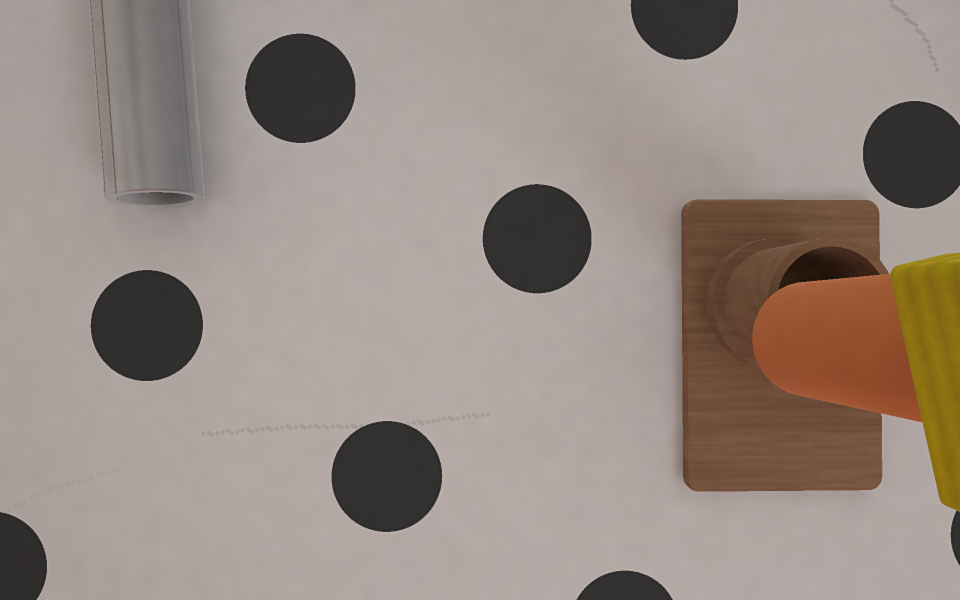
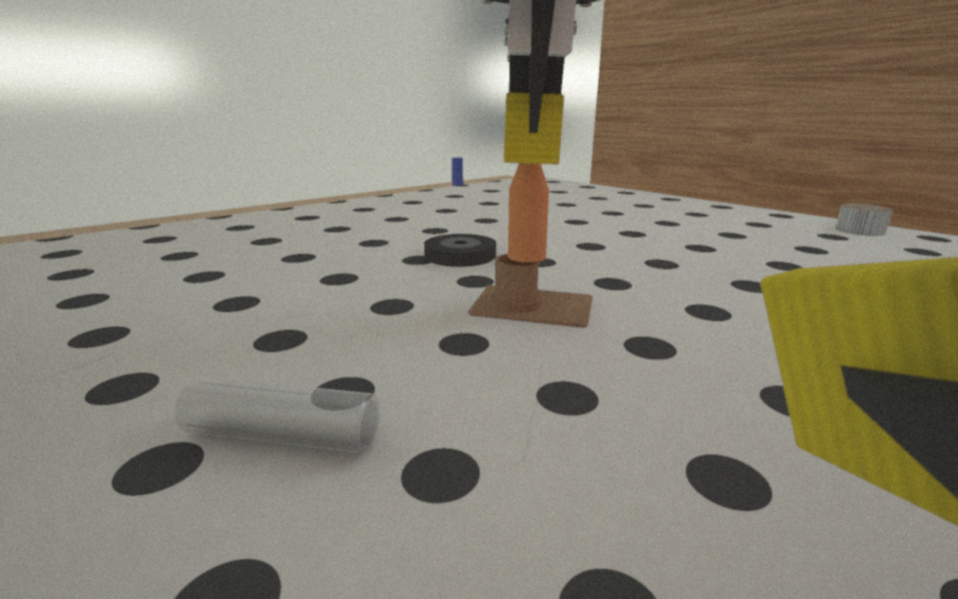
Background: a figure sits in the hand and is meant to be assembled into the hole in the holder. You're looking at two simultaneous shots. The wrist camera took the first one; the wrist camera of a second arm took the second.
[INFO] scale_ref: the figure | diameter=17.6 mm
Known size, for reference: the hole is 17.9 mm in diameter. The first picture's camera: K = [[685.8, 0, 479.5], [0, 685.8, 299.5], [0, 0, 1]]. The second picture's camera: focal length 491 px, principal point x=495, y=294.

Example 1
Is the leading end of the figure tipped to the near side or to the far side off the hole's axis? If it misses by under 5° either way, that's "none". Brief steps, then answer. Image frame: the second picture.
If it were straight, the figure would be seen about 73° from end-on
It's seen about 75° from end-on
Its tail end leans 75 - 73 = 2° to the far side, so its leading end points to the near side
=> none
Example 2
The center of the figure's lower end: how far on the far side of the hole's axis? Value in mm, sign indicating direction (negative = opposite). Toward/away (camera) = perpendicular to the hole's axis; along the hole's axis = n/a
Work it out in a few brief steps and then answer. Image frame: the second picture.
The second picture: leading end at x=526, y=257, hole at x=517, y=259
The first picture: leading end at x=806, y=338, hole at x=832, y=302
Let g be the gap along the axis, d the offset away from the second picture's camera, and s the offset to the right in the second picture
s ≈ 4.5 mm
In the second picture it looks 0.9 mm out along the axis: 0.96 g + 0.29 d = 0.9
In the first picture it looks -3.7 mm out along the axis: 0.48 g + 0.87 d + 0.14 s = -3.7
Solving: g = 2.9 mm, d = -6.6 mm
=> -6.6
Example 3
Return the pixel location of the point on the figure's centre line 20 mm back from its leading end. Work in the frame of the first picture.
x=891, y=343
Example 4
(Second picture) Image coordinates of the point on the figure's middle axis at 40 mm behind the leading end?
x=529, y=167
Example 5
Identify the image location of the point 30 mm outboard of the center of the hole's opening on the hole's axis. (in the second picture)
x=518, y=195
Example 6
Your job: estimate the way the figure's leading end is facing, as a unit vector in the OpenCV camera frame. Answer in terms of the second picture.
[-0.01, 0.94, 0.33]
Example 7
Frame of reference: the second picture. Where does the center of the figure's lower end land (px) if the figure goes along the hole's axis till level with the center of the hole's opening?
x=526, y=263
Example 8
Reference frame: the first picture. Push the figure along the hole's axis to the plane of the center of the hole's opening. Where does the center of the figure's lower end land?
x=796, y=338
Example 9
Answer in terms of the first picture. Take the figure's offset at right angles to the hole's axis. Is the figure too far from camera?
No
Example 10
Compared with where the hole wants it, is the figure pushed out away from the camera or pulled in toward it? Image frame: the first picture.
Pulled in
